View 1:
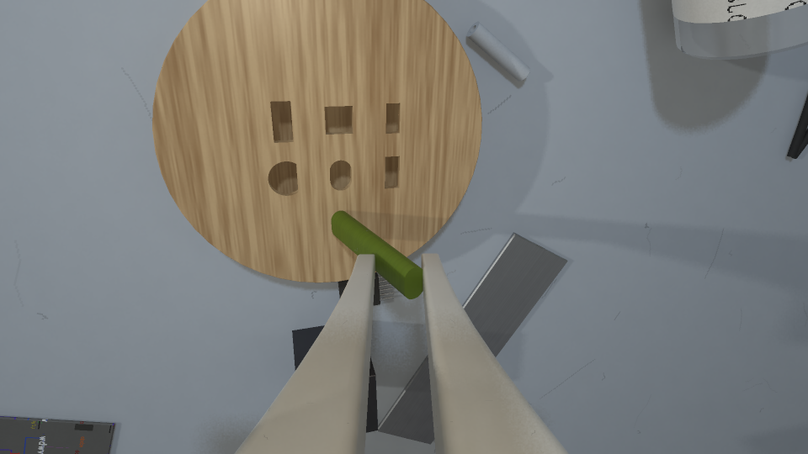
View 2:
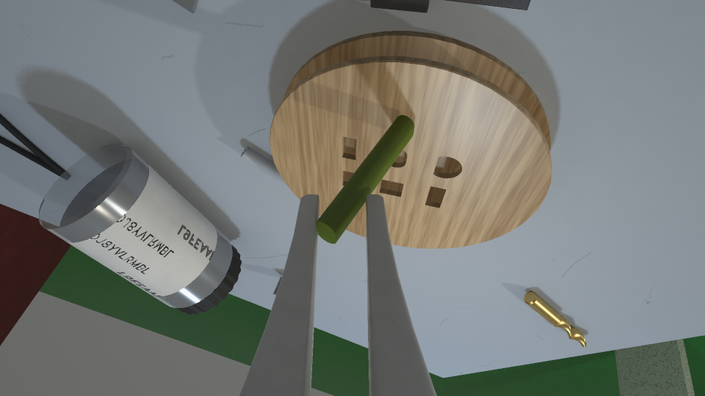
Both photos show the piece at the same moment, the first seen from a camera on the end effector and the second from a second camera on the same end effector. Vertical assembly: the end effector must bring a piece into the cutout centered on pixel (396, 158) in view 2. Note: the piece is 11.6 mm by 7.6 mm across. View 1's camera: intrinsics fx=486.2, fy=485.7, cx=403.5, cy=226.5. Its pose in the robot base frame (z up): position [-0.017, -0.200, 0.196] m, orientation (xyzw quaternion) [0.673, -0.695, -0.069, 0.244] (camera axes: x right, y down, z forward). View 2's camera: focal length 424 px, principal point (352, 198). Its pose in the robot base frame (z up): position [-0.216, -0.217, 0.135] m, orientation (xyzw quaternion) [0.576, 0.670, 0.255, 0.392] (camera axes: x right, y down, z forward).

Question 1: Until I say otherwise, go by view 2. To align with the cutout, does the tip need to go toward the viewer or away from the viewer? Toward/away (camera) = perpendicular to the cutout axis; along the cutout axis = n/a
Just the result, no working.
away
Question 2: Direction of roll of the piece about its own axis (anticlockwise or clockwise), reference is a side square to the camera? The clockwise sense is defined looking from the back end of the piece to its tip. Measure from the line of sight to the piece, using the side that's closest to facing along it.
anticlockwise
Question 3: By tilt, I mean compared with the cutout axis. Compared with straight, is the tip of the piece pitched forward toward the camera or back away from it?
The tip is pitched forward toward the camera.
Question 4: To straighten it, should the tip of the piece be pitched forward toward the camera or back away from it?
The tip should be pitched back away from the camera.
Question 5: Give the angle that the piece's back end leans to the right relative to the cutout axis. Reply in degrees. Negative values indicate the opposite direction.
-18
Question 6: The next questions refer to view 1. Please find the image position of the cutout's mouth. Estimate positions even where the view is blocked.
(340, 175)
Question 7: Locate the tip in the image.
(340, 223)
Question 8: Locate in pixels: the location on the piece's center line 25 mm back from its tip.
(370, 247)
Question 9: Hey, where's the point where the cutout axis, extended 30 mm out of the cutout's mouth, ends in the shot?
(352, 205)
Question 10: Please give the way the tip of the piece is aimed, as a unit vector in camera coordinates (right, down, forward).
[-0.54, -0.36, 0.77]
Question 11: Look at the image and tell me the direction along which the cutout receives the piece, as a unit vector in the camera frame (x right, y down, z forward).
[-0.25, -0.42, 0.87]
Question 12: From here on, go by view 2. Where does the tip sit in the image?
(404, 127)
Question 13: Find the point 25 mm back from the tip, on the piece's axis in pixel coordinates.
(371, 171)
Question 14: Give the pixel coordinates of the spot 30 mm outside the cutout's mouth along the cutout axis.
(382, 216)
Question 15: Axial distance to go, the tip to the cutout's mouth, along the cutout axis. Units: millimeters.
1.4 mm
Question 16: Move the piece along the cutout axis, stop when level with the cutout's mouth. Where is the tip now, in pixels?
(405, 124)
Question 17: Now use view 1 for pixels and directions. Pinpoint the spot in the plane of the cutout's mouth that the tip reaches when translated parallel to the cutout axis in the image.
(339, 222)
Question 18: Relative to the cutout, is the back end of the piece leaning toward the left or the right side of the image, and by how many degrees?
Toward the right side, 18 degrees
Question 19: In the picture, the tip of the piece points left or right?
left
